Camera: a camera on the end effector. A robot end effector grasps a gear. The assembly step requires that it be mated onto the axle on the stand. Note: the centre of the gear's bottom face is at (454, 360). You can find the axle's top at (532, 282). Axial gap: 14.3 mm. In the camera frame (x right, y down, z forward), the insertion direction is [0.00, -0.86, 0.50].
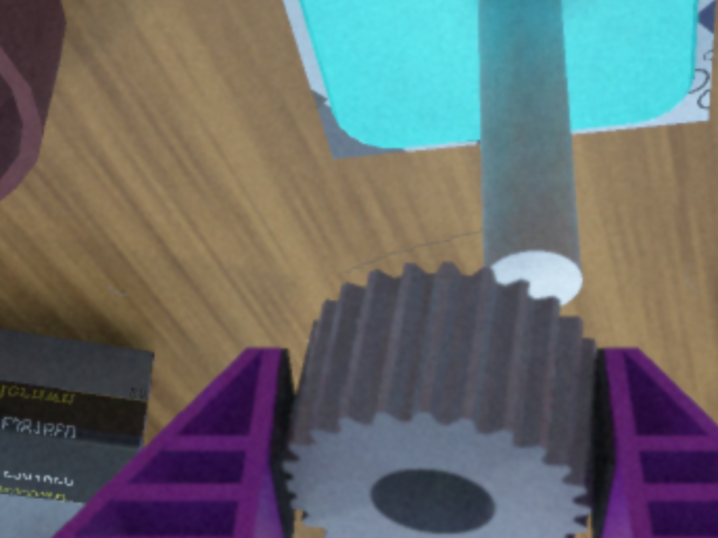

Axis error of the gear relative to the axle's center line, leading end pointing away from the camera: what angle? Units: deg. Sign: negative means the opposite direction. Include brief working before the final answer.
Leading end at (454, 360)
10 mm back along its center line: (442, 440)
If it were straight, that would be at (454, 444)
The difference has a component of 3.0 px towards the camera
At about 5.12 px/mm, that's 3.0 / 5.12 = 0.6 mm
Its back end leans asin(0.6 / 10) = 3° that way, so its leading end points away from the camera
Answer: +3

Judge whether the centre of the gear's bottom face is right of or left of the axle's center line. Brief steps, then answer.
Leading end at (454, 360), axle at (532, 282)
Gap along the axis ≈ 14.3 mm
Pushed straight on, it lands at (453, 251)
Its miss has a component of 77.9 px left
Scale that way ≈ 9.0 px/mm
Offset = 77.9 / 9.0 = 8.7 mm
Answer: left

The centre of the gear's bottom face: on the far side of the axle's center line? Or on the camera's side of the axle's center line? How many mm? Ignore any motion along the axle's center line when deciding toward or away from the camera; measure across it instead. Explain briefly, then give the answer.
Leading end at (454, 360), axle at (532, 282)
Gap along the axis ≈ 14.3 mm
Pushed straight on, it lands at (453, 251)
Its miss has a component of 33.6 px towards the camera
Scale that way ≈ 5.67 px/mm
Offset = 33.6 / 5.67 = 5.9 mm
Answer: camera's side, 5.9 mm

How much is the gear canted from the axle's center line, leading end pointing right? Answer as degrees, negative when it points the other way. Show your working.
Leading end at (454, 360)
10 mm back along its center line: (442, 440)
If it were straight, that would be at (454, 444)
The difference has a component of 12.3 px left
At about 10.11 px/mm, that's 12.3 / 10.11 = 1.2 mm
Its back end leans asin(1.2 / 10) = 7° that way, so its leading end points right
Answer: +7
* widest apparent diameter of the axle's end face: 98 px
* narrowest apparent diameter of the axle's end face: 60 px
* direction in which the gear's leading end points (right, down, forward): [0.13, -0.83, 0.54]
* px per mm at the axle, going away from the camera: 5.5
